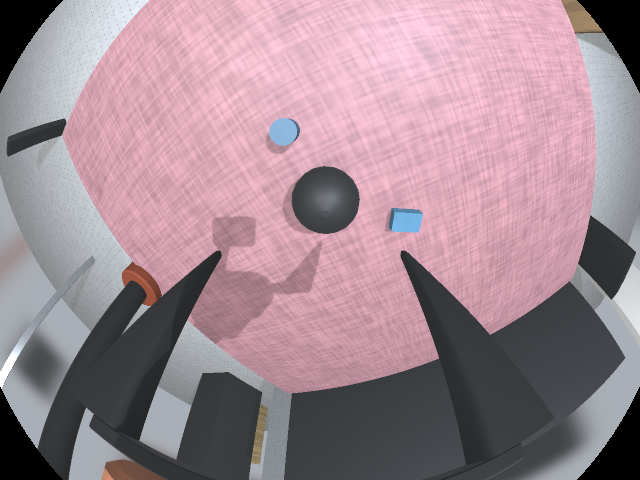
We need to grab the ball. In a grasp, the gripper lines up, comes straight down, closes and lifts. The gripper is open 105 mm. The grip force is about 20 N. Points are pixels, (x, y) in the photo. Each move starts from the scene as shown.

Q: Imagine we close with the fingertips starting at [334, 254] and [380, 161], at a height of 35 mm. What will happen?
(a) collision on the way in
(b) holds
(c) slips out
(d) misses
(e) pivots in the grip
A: c

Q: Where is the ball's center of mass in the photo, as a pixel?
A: [325, 200]

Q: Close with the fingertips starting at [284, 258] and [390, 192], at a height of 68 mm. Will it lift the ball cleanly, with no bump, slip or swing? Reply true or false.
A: false
